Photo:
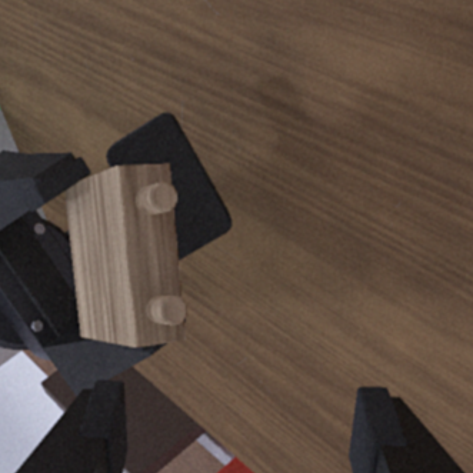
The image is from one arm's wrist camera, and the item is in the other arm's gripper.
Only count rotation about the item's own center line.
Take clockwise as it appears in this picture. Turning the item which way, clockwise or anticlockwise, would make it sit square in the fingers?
anticlockwise

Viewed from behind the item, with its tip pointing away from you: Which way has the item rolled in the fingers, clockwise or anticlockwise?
anticlockwise

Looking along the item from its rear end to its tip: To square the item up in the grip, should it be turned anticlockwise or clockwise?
clockwise

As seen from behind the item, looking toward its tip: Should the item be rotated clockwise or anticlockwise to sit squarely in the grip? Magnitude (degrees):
clockwise, 28°
